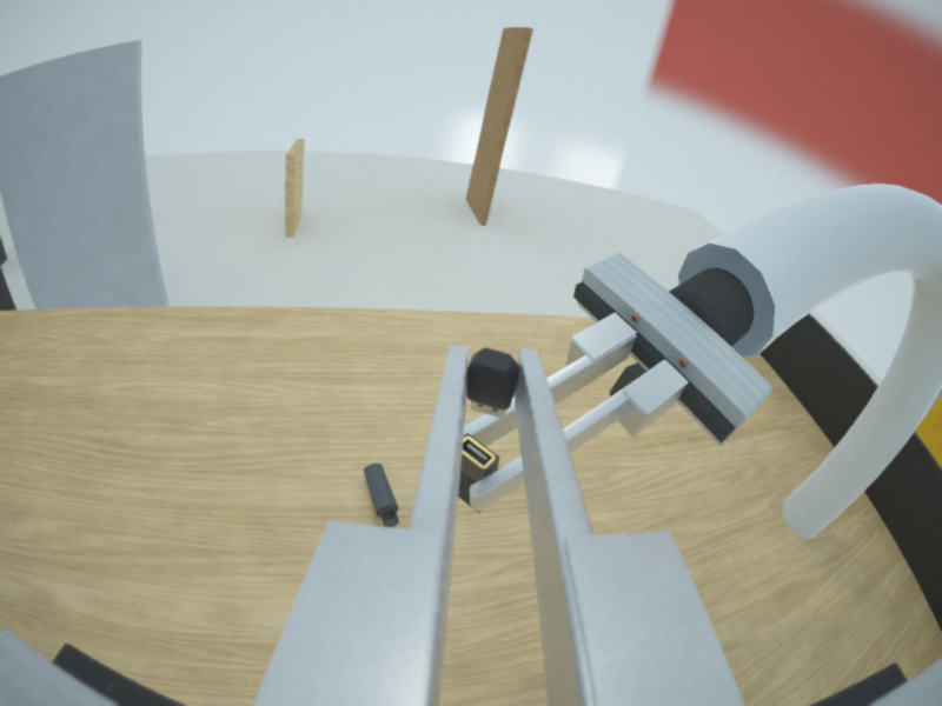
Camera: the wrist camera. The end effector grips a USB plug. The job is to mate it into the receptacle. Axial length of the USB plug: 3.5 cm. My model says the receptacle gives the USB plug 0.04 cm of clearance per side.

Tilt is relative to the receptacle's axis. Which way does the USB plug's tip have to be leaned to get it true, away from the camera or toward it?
Toward

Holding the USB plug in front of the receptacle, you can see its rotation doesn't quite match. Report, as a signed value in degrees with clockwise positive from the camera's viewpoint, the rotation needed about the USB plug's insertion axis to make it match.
+23 degrees

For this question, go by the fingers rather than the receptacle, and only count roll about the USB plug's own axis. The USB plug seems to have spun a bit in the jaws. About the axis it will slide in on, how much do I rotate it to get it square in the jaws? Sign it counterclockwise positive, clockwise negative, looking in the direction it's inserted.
15°

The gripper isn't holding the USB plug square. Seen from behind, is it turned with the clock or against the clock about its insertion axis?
It's turned with the clock.

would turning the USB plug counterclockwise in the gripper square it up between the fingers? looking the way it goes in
yes

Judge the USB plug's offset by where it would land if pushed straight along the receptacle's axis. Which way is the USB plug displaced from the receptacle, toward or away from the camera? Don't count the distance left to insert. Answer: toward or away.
away

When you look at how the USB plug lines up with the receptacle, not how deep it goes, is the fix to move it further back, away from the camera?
No

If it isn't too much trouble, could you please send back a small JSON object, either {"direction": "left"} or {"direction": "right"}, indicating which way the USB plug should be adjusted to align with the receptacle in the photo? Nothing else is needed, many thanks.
{"direction": "left"}

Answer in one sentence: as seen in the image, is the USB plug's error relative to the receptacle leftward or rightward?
Its error is rightward.
